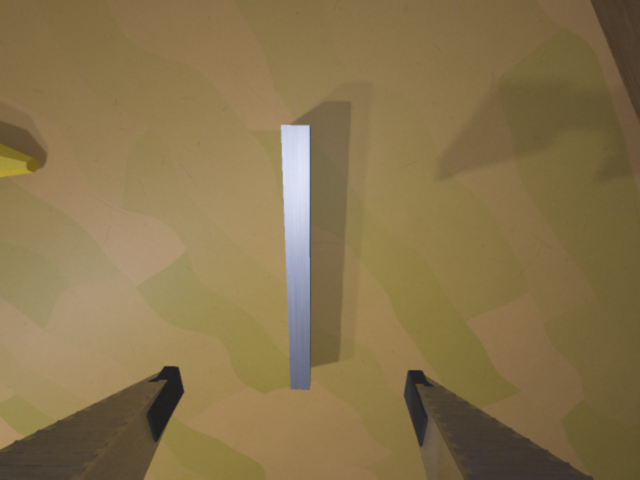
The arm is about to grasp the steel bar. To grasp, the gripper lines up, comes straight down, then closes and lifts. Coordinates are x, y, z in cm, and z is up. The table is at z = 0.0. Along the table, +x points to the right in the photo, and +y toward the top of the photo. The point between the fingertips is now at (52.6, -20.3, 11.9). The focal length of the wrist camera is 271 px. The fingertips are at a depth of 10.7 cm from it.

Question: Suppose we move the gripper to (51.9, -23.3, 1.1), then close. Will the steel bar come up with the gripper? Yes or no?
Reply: Yes
